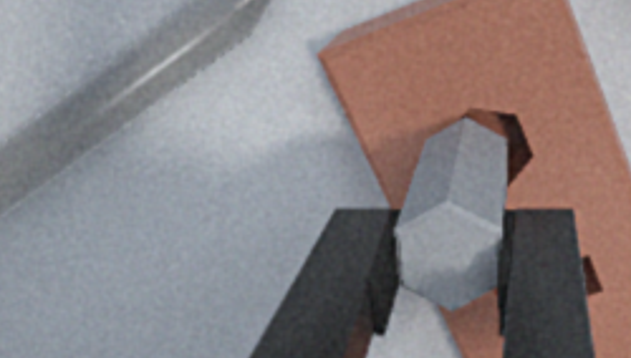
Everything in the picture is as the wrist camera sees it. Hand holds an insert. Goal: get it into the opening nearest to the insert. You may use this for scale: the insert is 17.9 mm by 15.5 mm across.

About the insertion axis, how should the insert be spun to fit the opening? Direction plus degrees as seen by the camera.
CCW 20.8°
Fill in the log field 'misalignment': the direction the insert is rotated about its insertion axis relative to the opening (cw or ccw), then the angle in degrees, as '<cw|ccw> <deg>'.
cw 20.8
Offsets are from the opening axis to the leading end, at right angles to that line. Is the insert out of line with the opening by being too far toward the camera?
No
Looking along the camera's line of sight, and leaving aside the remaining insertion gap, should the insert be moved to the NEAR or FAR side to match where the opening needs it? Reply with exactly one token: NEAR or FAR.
NEAR
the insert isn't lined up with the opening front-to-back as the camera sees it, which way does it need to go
forward, toward the camera
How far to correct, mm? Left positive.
-3.4 mm
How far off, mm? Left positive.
3.4 mm
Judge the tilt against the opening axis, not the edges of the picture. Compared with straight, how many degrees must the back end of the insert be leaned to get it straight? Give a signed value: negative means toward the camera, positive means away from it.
+1.5°
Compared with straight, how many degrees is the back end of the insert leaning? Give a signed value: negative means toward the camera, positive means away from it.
-1.5°
